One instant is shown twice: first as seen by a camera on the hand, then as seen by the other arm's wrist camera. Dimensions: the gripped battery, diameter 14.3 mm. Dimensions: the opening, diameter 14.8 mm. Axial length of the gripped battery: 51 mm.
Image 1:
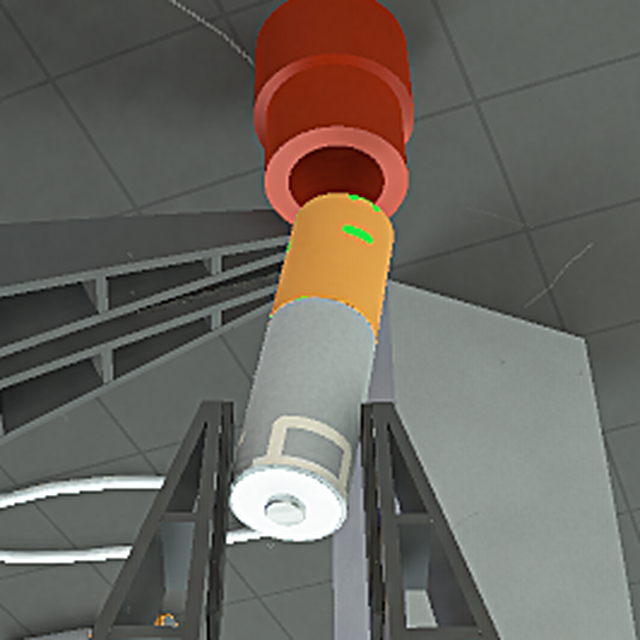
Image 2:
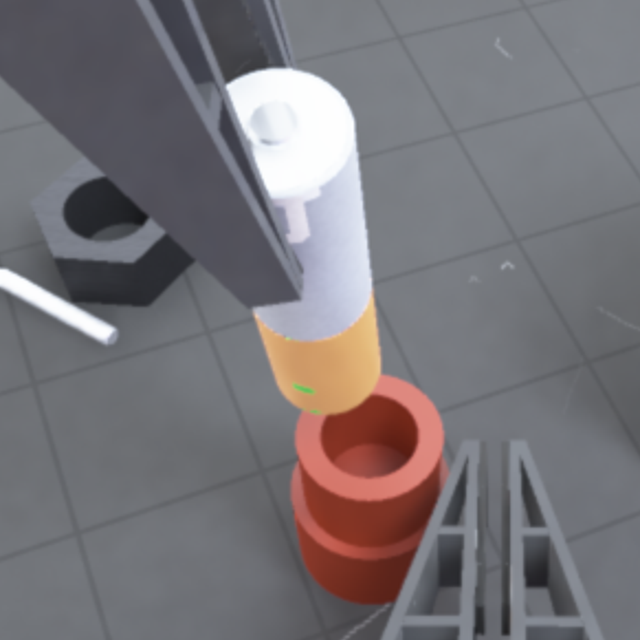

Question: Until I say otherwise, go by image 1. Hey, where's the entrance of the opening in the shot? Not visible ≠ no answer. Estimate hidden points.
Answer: (336, 182)
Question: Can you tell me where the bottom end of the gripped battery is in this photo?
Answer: (343, 231)
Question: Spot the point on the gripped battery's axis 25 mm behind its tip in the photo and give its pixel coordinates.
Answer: (317, 355)
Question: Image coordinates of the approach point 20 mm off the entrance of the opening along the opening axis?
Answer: (339, 273)
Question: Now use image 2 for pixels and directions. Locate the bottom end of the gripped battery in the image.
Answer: (328, 367)
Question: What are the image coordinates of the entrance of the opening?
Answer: (369, 435)
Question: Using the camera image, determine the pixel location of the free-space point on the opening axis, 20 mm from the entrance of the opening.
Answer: (367, 357)
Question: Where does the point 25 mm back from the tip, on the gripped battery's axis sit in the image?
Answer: (307, 271)
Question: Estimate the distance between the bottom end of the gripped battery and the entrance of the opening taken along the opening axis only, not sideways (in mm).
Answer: 17
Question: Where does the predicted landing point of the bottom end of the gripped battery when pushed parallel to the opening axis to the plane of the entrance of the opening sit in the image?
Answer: (334, 431)
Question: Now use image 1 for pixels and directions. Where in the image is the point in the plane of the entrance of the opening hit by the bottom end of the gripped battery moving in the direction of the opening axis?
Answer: (340, 155)
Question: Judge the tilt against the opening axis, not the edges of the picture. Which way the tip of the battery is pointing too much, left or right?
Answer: It points too much to the right.
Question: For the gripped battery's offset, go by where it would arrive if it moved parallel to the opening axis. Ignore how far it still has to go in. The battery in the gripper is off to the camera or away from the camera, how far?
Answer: To the camera, 5 mm.
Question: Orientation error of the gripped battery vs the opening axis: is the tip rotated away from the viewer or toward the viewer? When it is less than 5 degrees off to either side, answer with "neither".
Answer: neither
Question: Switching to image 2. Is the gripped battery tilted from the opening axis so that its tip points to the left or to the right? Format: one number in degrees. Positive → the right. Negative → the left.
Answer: 3
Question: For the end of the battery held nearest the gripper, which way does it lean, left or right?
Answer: left
